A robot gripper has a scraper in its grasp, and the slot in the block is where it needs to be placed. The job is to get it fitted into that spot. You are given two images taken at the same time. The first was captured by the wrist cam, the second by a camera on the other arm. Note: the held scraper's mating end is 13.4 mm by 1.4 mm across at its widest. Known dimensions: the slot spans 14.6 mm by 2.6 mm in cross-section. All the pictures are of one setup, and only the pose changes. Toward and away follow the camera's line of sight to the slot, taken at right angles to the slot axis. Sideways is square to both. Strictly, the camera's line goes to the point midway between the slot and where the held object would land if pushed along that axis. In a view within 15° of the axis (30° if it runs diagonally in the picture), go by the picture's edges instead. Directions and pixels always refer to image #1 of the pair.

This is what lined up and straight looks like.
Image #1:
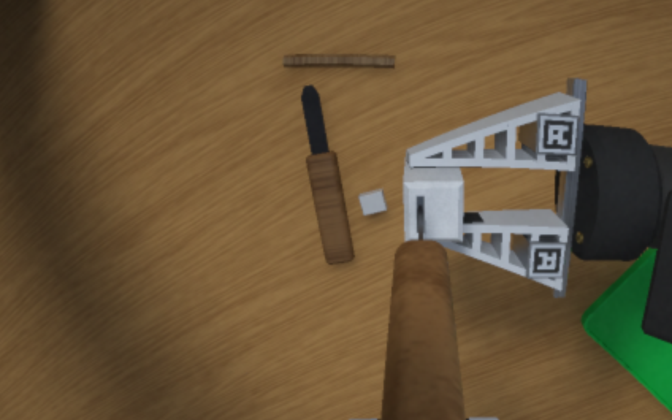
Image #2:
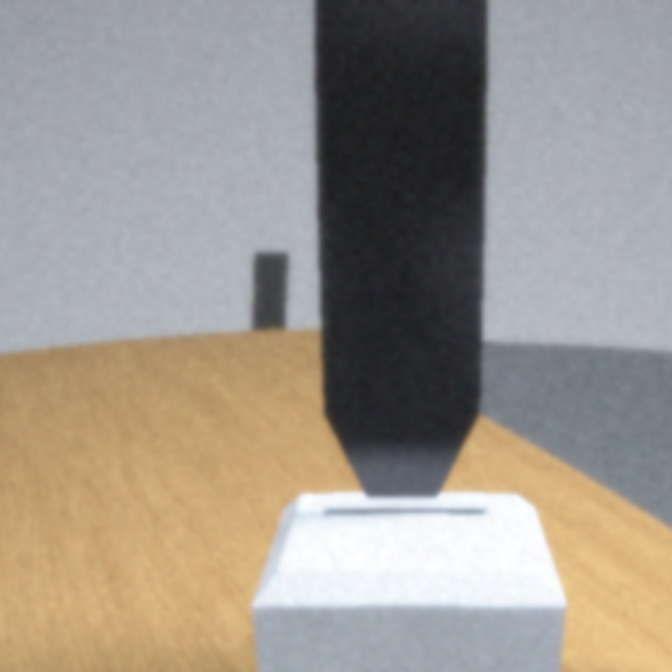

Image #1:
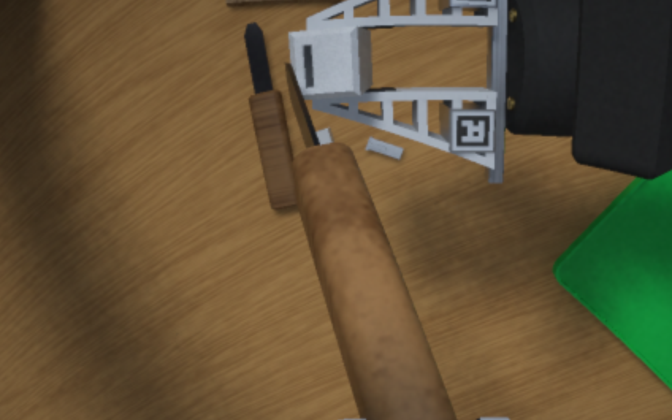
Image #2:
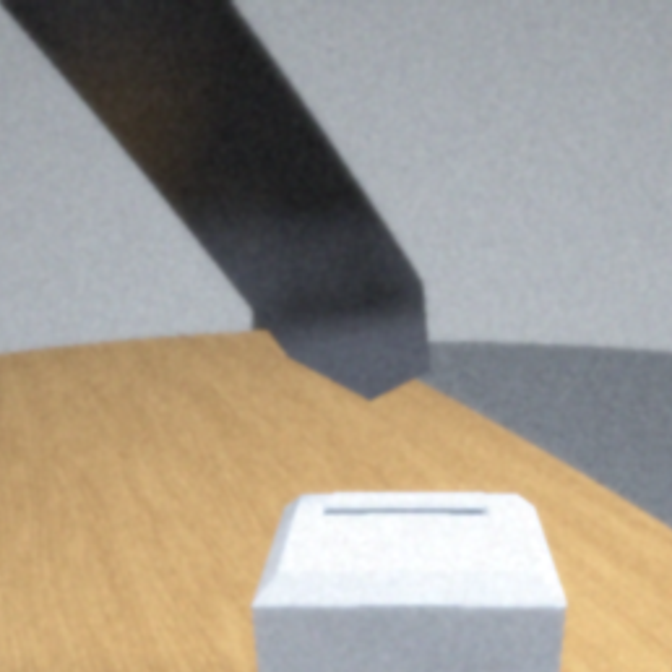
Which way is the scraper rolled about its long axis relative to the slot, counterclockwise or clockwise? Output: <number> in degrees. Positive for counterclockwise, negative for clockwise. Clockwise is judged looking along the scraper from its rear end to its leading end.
0
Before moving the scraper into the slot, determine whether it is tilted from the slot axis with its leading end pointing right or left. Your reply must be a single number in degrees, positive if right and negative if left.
-18
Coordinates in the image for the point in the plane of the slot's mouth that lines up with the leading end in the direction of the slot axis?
[293, 69]
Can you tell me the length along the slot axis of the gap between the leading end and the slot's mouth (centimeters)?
1.0

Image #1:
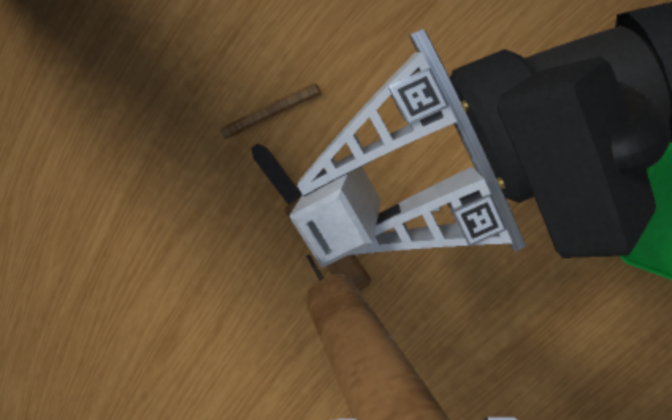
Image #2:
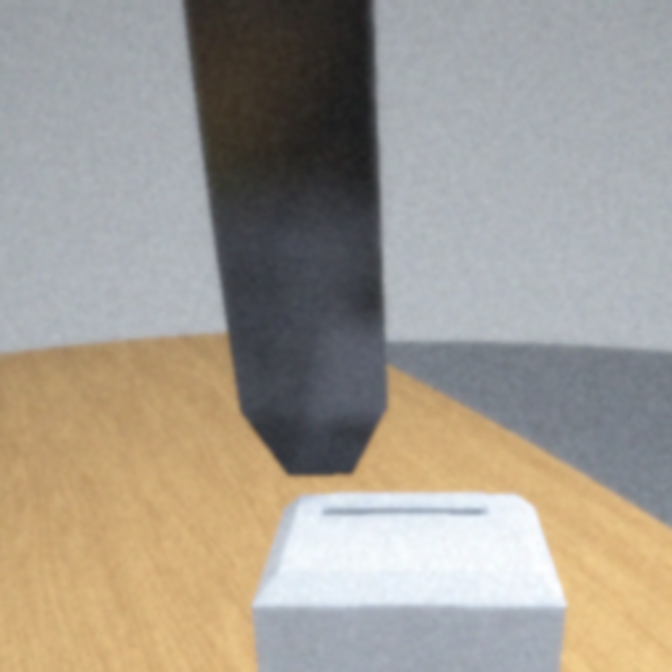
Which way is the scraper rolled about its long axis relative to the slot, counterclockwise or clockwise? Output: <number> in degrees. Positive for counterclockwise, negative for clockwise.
-1
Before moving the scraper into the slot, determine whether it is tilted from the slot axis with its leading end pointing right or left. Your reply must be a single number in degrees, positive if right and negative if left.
-12
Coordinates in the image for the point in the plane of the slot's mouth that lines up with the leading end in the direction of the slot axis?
[314, 263]
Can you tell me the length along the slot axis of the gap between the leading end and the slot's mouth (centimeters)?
0.1

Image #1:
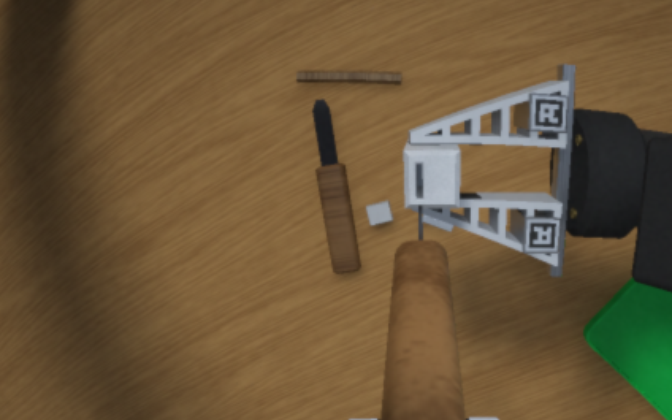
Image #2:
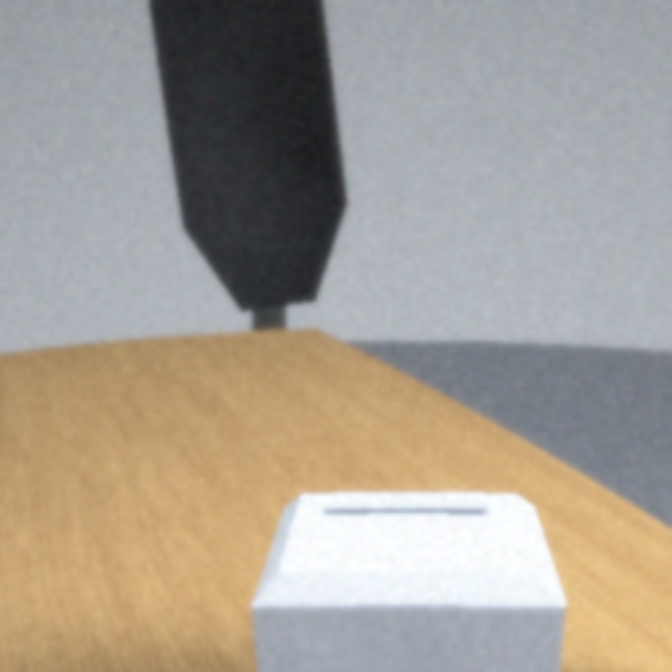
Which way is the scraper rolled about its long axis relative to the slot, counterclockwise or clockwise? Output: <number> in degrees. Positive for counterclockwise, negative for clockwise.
0
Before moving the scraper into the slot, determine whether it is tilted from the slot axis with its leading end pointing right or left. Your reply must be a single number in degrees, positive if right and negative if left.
-1
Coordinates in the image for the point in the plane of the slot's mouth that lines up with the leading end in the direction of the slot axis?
[421, 206]
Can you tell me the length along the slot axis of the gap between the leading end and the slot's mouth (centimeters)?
1.9
